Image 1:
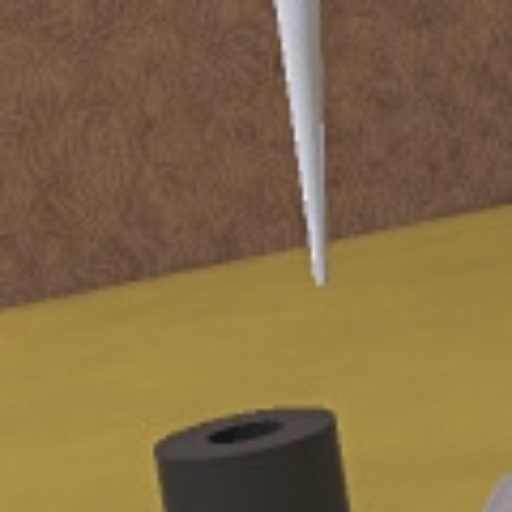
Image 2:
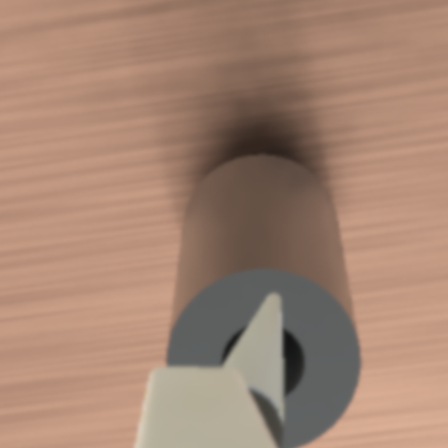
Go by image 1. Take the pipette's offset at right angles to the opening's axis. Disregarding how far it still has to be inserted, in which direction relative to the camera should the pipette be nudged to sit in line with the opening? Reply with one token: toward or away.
toward
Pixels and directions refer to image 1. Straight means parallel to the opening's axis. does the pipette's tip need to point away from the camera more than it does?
yes
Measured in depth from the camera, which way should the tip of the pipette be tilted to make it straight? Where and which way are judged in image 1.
Away from the camera
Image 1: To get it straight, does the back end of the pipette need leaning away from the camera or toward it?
Toward the camera
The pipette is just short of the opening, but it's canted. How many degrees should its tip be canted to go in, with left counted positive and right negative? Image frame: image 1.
-4.1°
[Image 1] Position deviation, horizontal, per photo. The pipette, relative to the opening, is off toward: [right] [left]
Right
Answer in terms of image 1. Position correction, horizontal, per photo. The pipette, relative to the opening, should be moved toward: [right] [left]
Left
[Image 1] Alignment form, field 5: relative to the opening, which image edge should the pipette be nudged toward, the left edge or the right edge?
Left edge
